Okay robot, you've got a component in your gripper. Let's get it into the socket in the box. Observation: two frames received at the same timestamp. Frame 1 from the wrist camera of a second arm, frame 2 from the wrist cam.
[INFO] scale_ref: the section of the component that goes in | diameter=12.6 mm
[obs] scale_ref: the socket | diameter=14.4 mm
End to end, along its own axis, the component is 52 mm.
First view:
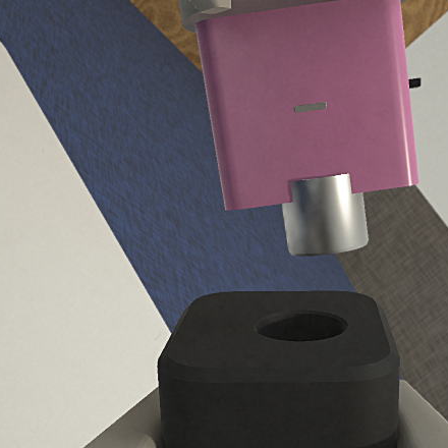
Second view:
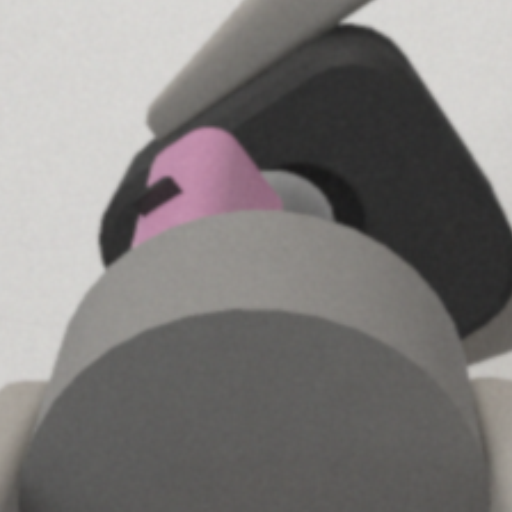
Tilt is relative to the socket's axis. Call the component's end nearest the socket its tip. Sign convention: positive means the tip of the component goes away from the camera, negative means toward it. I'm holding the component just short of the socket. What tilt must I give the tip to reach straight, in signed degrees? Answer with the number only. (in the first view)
5
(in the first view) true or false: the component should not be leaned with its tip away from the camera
false
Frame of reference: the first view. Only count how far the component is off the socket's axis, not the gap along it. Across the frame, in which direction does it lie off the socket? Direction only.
right
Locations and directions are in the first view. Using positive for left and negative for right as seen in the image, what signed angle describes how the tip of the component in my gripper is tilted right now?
-8°
